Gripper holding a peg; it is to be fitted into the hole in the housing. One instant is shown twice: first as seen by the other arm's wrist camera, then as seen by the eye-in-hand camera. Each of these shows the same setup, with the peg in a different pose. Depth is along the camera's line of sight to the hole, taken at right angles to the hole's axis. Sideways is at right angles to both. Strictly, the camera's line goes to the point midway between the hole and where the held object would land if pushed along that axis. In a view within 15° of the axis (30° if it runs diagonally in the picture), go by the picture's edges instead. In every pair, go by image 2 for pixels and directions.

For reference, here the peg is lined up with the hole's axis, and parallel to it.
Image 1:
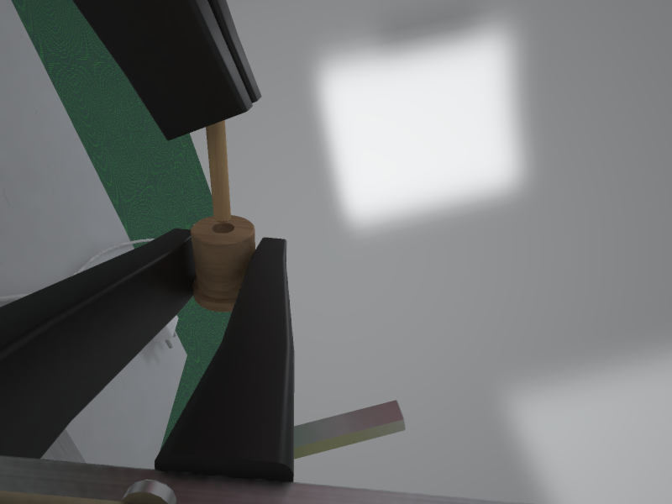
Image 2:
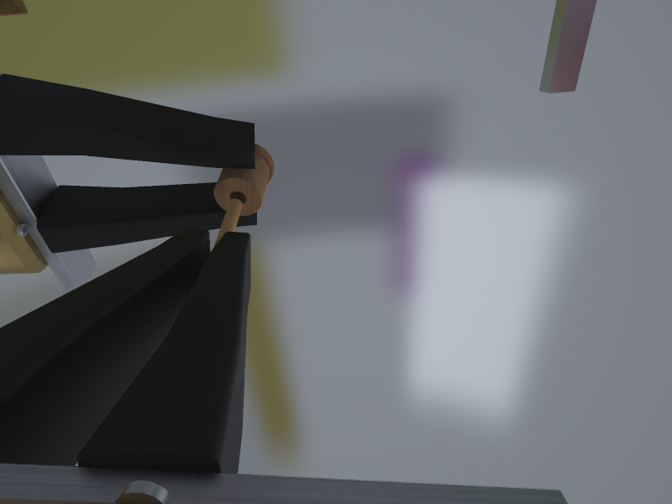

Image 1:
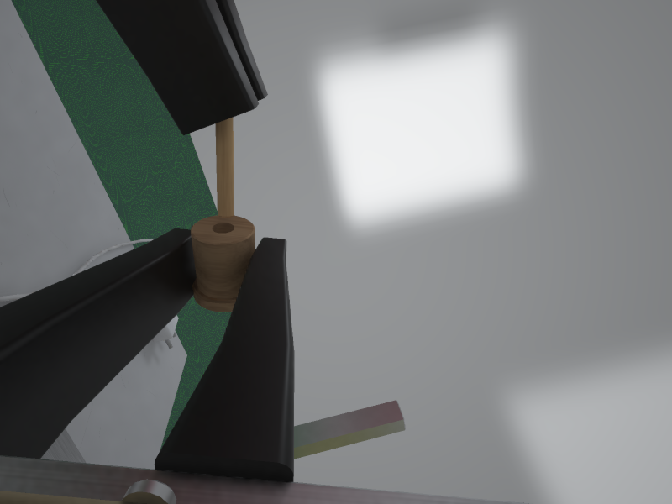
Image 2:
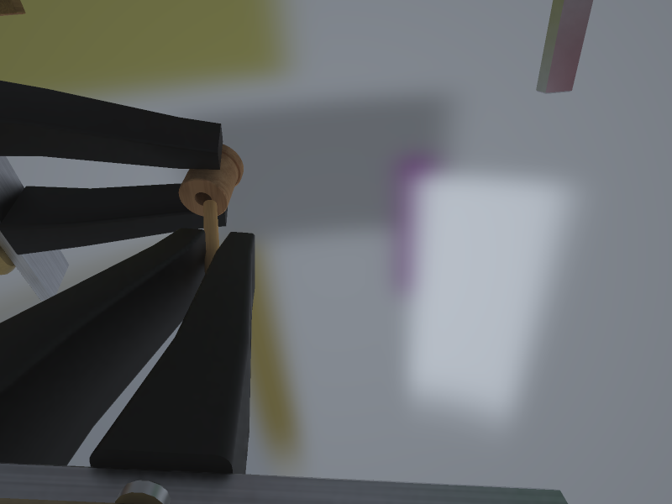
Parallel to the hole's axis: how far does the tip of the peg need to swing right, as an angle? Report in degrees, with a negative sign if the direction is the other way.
14

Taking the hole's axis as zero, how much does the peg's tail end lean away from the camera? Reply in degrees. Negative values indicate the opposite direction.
-8

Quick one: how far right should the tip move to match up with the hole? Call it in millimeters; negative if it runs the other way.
-2.9
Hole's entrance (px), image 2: (203, 199)

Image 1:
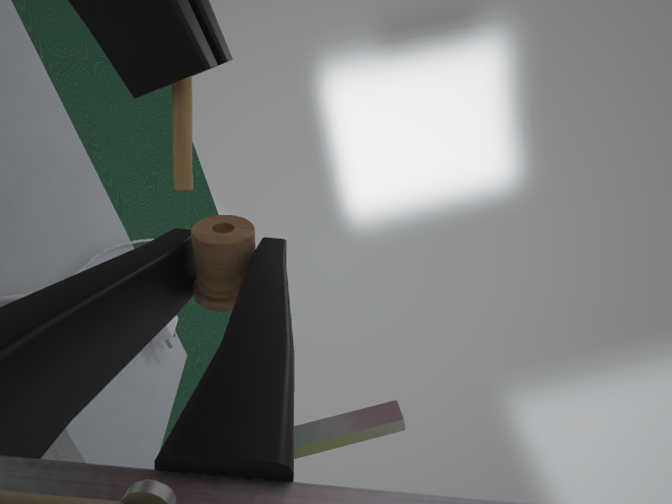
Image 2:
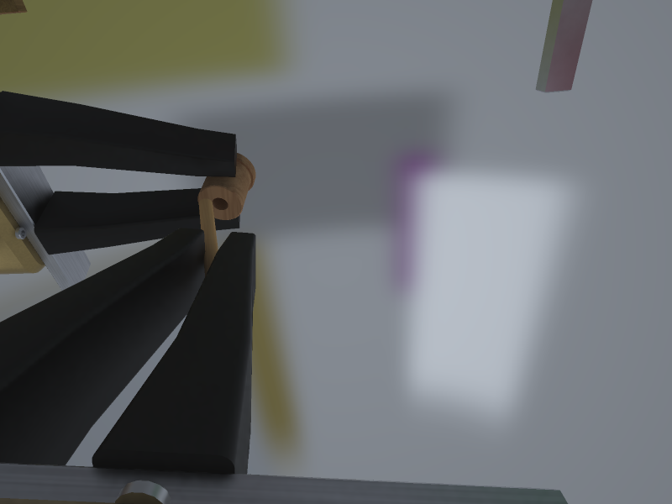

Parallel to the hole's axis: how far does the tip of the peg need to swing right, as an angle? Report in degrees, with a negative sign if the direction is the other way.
17

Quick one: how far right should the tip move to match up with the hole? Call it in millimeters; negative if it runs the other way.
5.2
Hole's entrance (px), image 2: (220, 204)

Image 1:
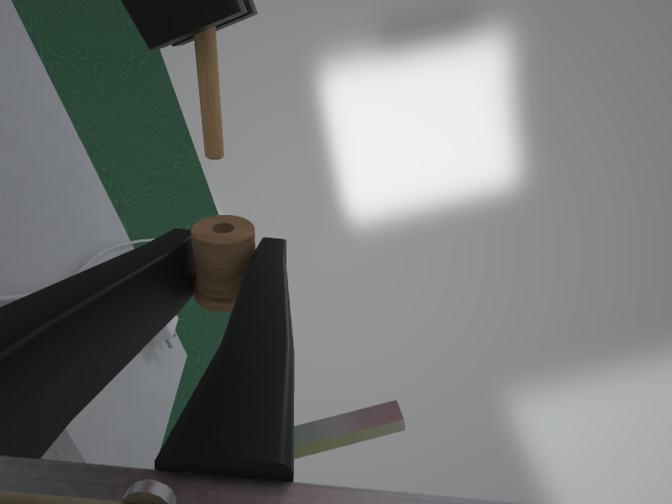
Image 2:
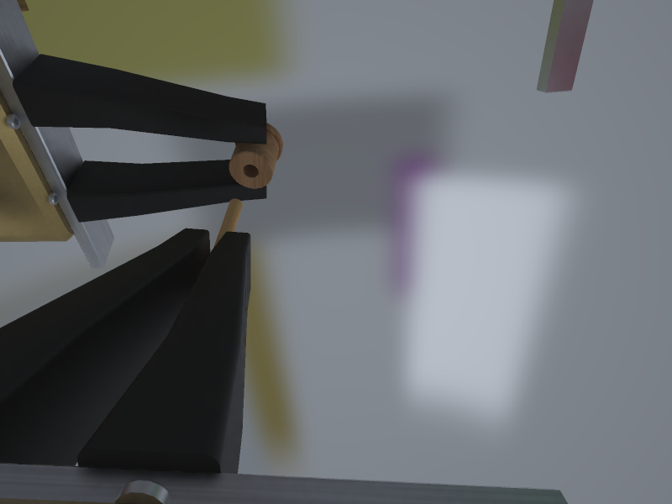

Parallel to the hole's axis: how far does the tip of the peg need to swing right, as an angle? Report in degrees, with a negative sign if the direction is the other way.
0

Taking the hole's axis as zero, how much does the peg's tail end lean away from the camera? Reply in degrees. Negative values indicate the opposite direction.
0

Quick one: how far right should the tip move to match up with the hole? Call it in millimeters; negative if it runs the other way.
1.5
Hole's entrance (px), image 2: (250, 171)

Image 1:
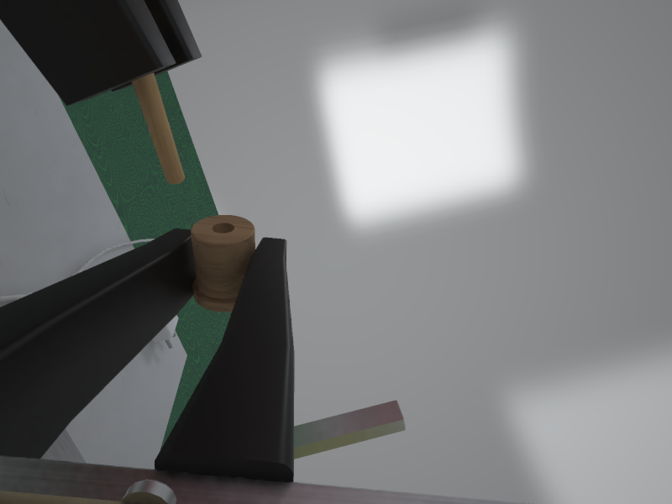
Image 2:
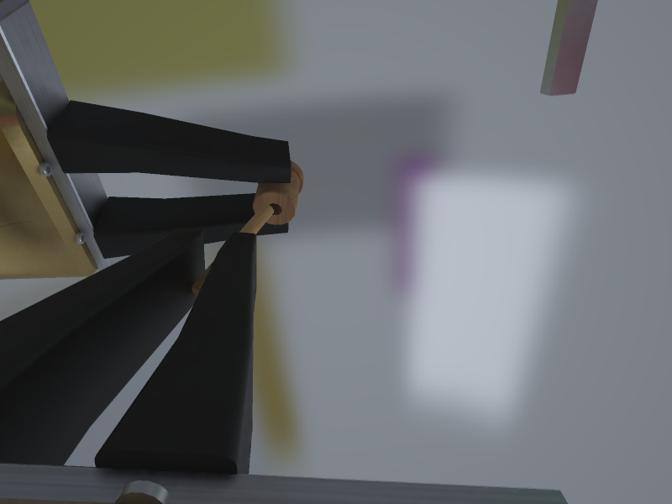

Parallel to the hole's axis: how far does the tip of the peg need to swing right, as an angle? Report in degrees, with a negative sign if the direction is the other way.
-20

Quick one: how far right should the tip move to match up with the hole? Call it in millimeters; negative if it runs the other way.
2.2
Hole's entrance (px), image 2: (274, 209)
